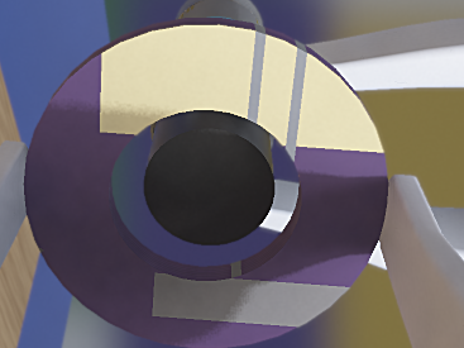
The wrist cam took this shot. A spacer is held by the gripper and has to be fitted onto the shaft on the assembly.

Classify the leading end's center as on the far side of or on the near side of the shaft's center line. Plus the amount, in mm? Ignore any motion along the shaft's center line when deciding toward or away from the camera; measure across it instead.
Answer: 5.9 mm to the near side
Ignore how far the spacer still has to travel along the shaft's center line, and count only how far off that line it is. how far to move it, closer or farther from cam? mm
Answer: farther, 5.9 mm
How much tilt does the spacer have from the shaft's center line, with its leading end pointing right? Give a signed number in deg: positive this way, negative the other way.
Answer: -1
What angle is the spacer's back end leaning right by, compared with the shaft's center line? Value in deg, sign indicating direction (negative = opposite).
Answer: 1
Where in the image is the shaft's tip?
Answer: (208, 188)
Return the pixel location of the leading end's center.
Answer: (205, 186)
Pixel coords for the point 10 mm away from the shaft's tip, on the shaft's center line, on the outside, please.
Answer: (207, 218)
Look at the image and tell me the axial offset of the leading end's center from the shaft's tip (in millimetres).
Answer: 9.9
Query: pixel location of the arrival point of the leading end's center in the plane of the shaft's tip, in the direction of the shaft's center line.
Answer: (207, 158)
